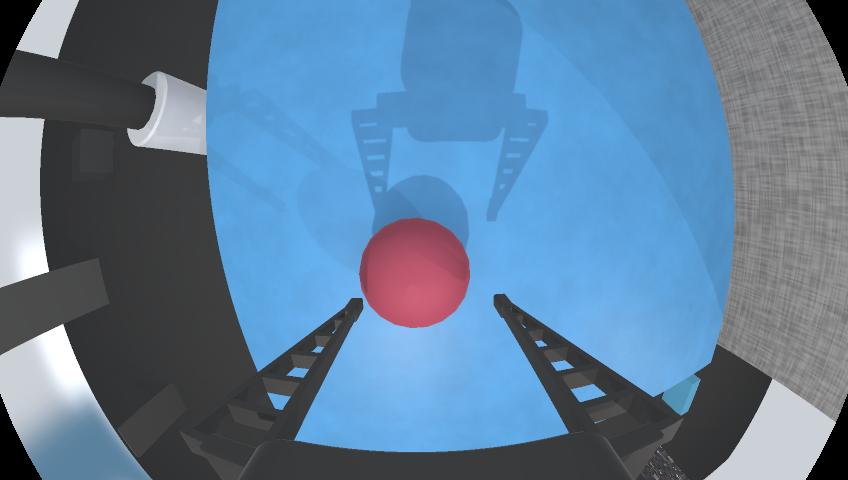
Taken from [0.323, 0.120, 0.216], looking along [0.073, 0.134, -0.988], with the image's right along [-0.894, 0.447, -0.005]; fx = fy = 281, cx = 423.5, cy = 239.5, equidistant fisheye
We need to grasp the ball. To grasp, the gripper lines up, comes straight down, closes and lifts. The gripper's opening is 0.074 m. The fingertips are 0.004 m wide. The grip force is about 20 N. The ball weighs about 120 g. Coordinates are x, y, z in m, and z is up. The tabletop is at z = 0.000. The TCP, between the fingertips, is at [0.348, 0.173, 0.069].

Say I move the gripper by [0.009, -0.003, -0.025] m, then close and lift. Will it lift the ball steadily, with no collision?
Yes.

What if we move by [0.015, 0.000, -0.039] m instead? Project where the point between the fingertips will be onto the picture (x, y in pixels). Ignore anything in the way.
[408, 291]

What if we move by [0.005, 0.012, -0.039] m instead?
[429, 299]

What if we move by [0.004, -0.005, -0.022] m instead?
[419, 286]

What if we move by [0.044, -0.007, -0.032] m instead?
[366, 303]

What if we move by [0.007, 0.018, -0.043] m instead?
[430, 305]

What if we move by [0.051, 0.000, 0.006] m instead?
[349, 340]

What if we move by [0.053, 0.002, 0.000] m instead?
[350, 339]
